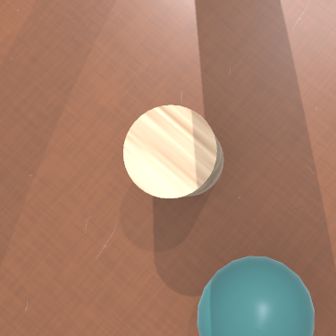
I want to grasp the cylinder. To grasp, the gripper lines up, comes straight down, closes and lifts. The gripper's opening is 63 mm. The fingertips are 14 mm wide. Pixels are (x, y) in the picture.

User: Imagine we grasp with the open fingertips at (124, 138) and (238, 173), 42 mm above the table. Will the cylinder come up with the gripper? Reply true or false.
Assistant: true
